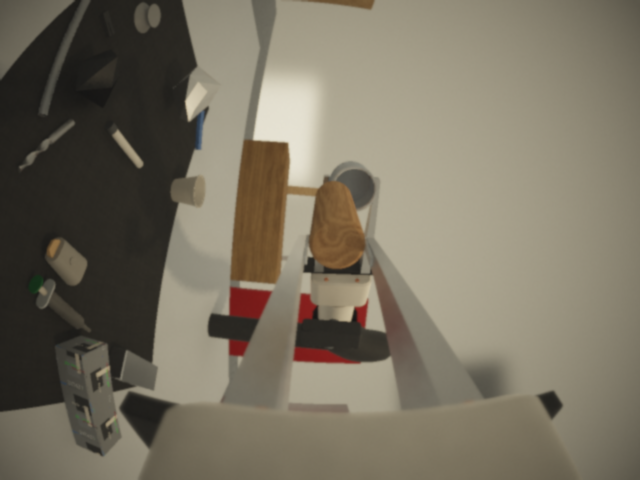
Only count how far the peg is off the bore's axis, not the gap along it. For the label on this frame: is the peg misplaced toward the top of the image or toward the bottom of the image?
Bottom
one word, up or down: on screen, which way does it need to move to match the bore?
up
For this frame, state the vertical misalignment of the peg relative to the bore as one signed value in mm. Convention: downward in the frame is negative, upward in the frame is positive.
-7.4 mm
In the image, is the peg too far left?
Yes
